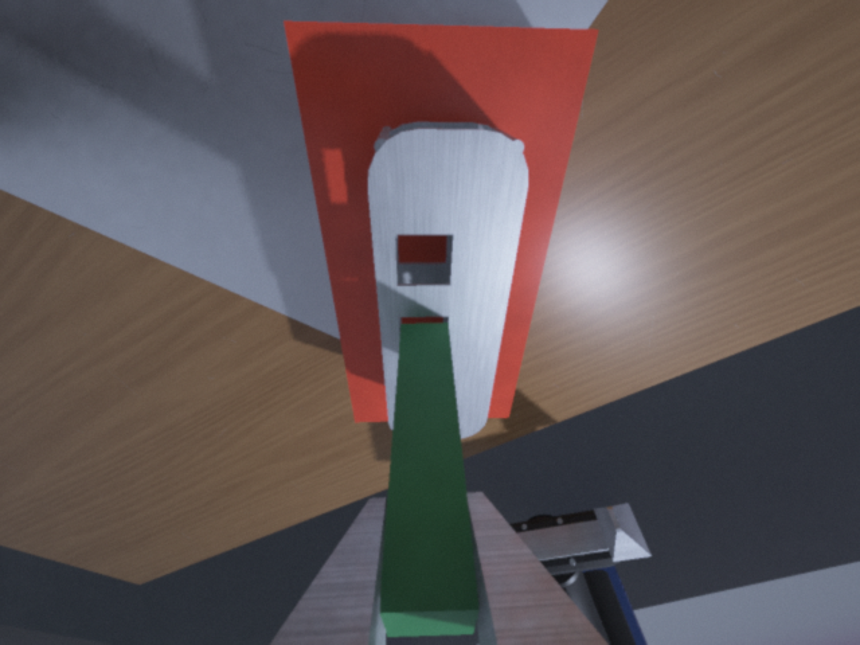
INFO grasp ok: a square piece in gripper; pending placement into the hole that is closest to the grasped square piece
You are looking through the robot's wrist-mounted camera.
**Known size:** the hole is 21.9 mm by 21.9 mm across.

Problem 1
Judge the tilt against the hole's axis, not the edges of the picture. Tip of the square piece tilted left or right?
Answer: Right
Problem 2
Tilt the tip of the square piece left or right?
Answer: Left
